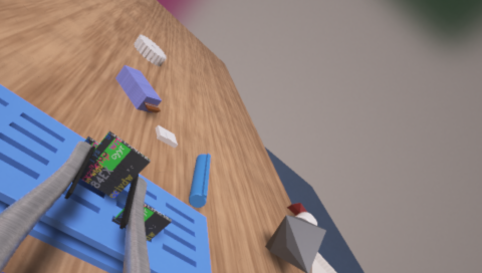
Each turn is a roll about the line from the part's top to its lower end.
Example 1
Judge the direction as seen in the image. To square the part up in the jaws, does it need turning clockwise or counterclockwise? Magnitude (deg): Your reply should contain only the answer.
0°
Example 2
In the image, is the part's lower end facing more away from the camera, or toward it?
Away
